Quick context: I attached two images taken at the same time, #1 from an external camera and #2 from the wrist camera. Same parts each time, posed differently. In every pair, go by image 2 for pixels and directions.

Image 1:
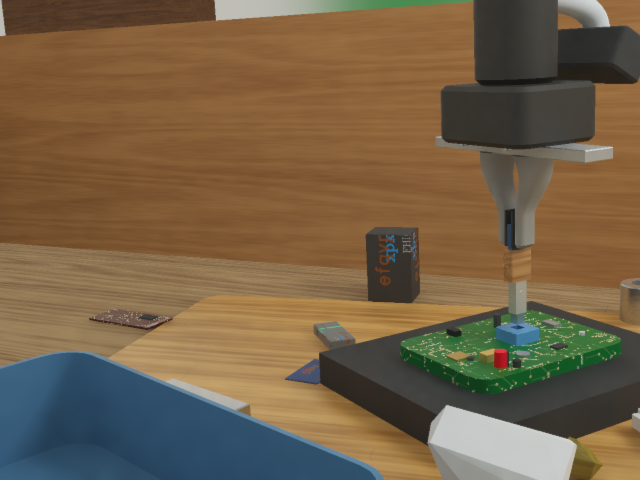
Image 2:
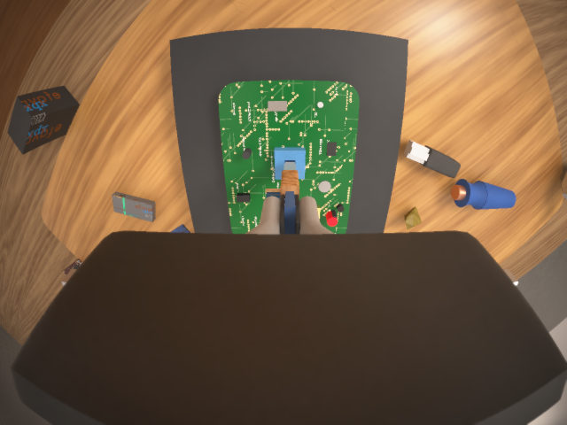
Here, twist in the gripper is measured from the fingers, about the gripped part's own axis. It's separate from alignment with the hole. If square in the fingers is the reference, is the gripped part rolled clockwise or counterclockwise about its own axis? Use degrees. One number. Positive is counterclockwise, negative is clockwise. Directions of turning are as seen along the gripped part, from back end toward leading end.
0

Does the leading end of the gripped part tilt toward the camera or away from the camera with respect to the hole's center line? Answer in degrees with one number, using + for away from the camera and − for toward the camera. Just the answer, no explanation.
0

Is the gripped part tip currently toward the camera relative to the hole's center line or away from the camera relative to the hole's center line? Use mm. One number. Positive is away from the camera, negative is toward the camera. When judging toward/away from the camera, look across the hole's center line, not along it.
0.0

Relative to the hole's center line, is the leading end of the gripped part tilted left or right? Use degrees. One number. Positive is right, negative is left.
0

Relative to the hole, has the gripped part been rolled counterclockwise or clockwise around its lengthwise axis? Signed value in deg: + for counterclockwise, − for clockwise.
0
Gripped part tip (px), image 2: (289, 166)
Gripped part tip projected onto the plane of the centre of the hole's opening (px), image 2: (289, 165)

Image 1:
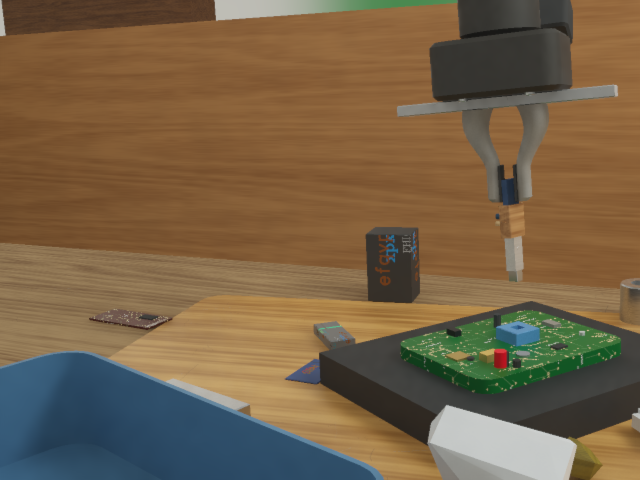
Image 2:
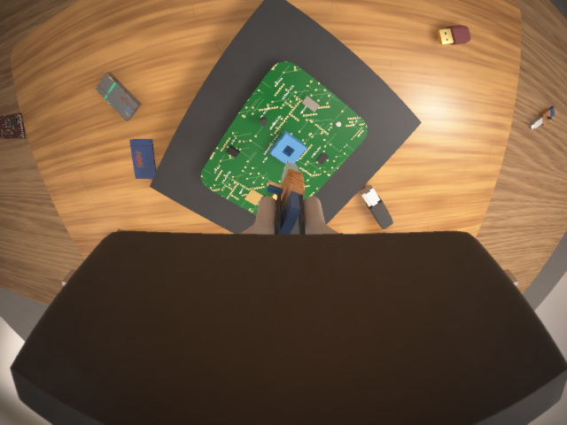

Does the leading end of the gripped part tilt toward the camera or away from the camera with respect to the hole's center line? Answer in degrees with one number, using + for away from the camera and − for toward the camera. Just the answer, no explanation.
5

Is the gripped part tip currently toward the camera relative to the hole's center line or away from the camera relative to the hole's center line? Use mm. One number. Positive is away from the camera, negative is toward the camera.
-0.8

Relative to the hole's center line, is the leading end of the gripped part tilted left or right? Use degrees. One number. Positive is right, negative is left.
3
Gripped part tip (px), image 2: (289, 166)
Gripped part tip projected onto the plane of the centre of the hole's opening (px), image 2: (286, 150)

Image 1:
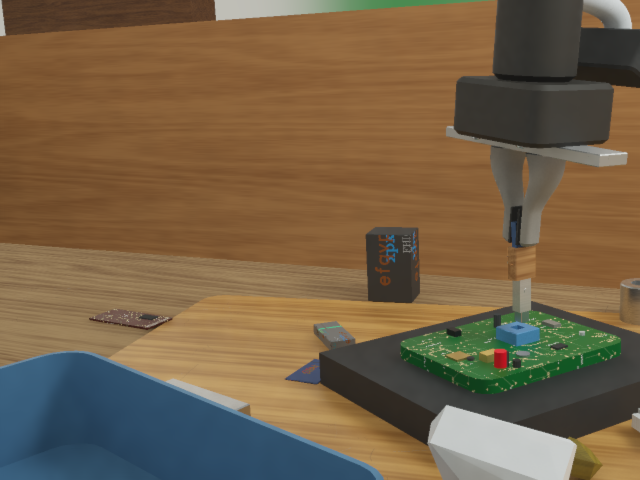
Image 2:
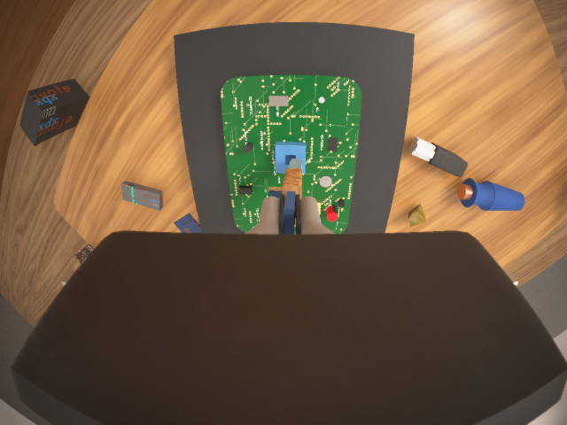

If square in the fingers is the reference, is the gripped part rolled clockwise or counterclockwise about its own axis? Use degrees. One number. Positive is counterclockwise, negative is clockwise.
0

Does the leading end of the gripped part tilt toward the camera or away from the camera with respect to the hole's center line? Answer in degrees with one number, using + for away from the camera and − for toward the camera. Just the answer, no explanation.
0

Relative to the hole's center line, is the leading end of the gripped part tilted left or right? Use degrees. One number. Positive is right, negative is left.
0

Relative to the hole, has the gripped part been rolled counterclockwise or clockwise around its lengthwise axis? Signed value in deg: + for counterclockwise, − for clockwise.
0
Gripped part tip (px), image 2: (296, 163)
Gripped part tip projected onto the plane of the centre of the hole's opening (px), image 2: (296, 160)

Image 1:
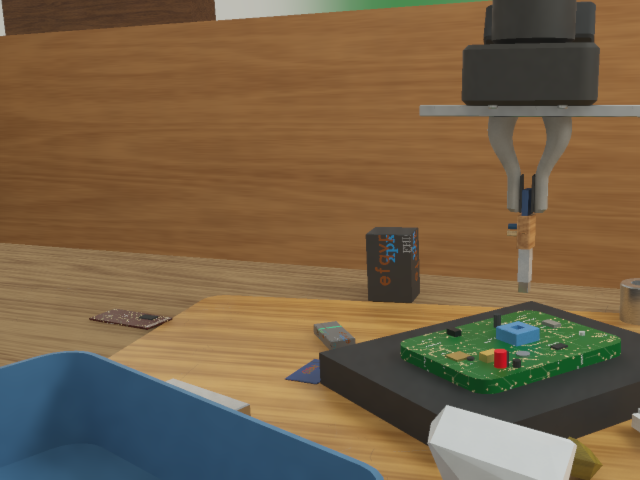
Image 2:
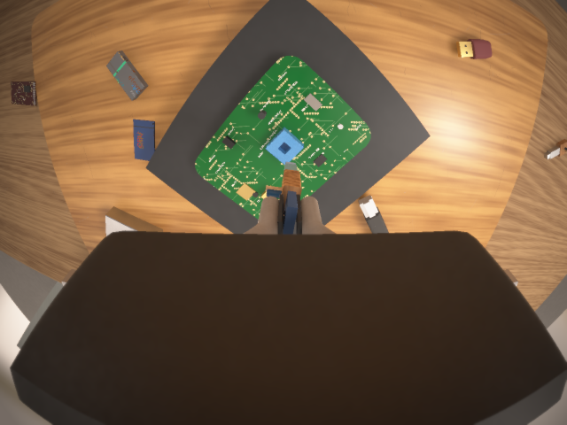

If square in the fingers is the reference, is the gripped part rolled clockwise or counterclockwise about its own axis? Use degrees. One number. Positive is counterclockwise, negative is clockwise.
-9

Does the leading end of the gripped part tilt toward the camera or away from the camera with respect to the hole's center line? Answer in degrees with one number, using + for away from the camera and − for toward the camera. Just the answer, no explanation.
4

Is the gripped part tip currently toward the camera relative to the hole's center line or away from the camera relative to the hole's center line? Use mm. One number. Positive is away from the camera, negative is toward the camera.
2.8

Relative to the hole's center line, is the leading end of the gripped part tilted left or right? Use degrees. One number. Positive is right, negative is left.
-1

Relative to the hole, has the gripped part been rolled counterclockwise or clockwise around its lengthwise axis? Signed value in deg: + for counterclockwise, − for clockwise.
34
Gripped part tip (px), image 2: (289, 166)
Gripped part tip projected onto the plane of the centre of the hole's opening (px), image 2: (290, 153)
